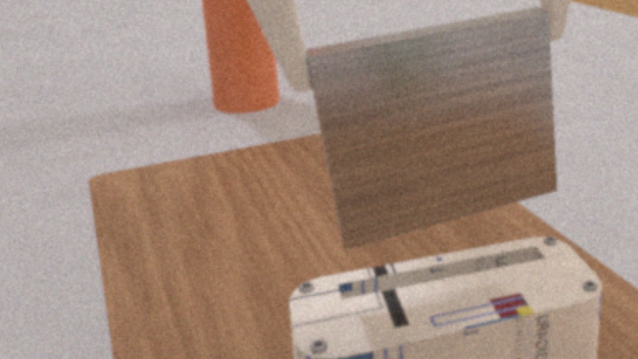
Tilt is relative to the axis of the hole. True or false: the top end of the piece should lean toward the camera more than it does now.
False
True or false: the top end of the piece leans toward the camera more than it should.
True
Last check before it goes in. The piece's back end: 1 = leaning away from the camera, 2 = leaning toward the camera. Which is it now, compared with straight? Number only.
2
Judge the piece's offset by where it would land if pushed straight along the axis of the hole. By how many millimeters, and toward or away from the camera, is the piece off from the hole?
8.3 mm toward the camera.
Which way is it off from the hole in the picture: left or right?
Right
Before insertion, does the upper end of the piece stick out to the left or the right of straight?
left
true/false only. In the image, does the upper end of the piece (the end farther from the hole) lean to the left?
true
